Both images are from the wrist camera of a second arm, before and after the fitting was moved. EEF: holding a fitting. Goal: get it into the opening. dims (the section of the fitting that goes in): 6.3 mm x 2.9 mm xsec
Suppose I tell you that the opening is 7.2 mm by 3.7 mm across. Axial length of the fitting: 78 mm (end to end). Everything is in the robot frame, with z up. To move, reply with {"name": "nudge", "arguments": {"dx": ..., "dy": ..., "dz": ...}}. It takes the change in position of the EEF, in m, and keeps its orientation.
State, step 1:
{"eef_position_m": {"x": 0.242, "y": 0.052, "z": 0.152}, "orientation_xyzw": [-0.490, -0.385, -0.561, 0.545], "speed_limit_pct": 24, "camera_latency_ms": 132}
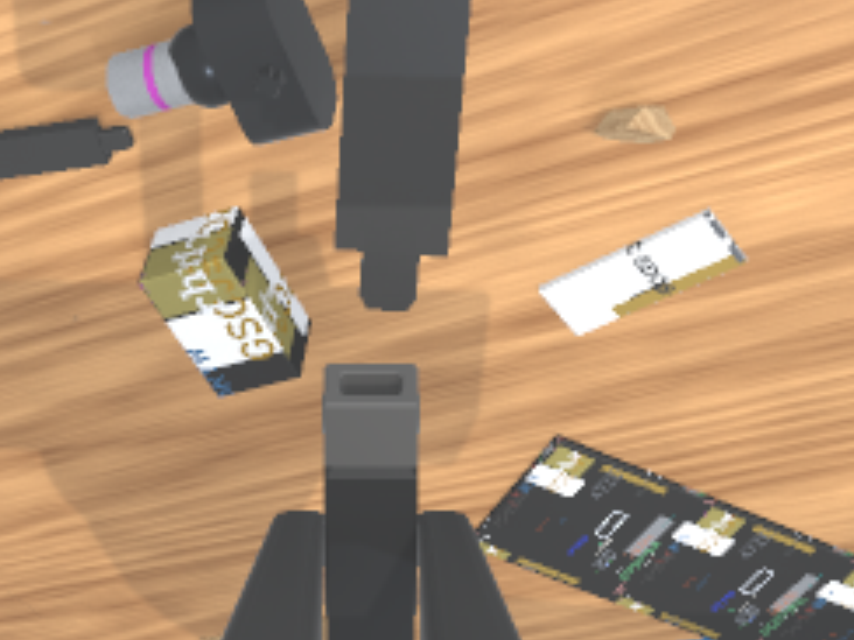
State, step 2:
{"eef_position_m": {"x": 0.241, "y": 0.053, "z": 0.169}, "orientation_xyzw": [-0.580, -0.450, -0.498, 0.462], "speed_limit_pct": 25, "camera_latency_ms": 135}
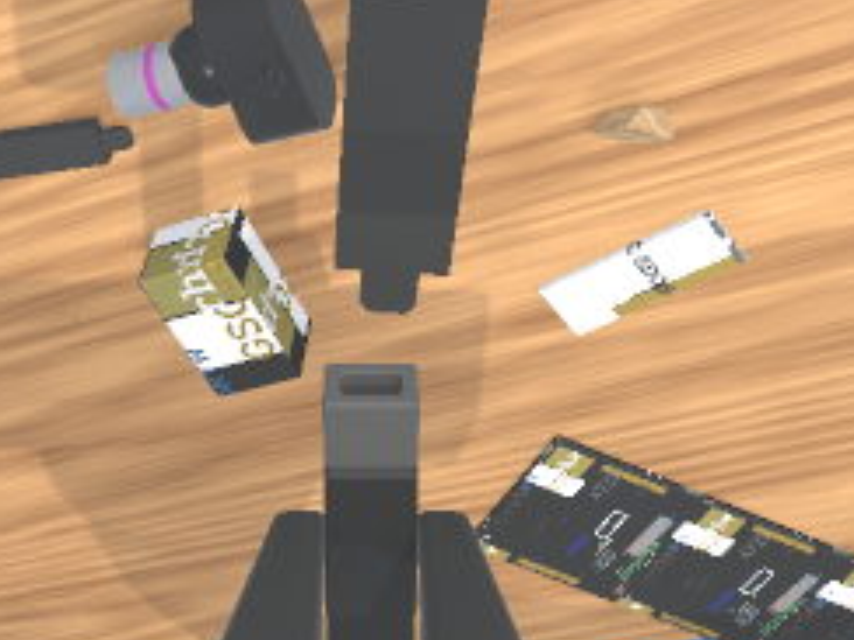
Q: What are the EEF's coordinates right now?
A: {"x": 0.241, "y": 0.053, "z": 0.169}
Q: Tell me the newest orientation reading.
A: [-0.580, -0.450, -0.498, 0.462]
